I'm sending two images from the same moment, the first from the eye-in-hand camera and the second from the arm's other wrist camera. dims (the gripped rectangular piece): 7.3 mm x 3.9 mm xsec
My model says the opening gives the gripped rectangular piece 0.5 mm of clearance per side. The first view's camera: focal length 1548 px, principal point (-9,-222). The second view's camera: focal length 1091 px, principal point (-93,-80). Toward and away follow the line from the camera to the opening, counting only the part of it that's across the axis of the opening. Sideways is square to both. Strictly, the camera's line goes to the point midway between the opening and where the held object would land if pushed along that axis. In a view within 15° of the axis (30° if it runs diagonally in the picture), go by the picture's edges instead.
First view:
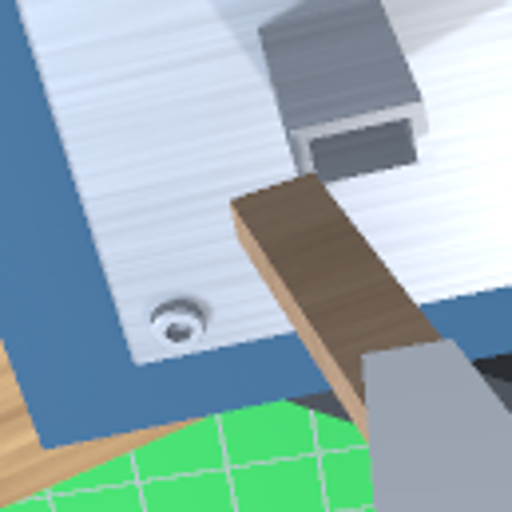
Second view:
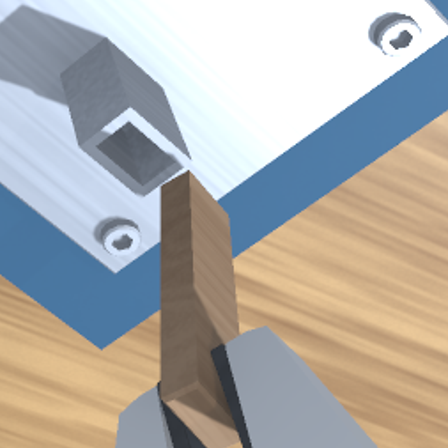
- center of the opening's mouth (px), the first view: (363,151)
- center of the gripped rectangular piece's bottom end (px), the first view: (273,203)
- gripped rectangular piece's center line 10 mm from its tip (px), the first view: (324,275)
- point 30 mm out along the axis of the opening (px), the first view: (475,459)
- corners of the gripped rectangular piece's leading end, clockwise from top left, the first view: (227,197), (311,169), (319,208), (235,237)
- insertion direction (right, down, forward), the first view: [-0.03, -0.45, 0.89]
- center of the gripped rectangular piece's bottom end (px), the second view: (194,198)
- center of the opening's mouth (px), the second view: (135,154)
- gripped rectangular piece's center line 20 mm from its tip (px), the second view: (200,321)
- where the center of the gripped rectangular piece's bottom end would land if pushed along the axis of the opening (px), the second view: (189,186)
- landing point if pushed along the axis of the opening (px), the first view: (268,185)

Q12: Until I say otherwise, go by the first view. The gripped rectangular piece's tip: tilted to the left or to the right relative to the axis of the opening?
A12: left

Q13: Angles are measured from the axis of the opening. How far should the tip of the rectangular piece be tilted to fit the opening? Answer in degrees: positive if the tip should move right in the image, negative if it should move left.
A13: +13°

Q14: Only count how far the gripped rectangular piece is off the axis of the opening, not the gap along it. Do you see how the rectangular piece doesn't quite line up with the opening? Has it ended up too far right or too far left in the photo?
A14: It's ended up too far left.

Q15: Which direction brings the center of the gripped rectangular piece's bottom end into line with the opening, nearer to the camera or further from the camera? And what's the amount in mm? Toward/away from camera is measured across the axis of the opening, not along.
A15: 1 mm nearer

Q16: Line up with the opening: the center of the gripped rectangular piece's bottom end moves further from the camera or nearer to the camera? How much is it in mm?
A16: 1 mm nearer

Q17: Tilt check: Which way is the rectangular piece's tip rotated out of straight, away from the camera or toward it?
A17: The tip is rotated 6° away from the camera.

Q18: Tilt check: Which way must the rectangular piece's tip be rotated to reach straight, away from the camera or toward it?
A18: The tip must be rotated 6° toward the camera.
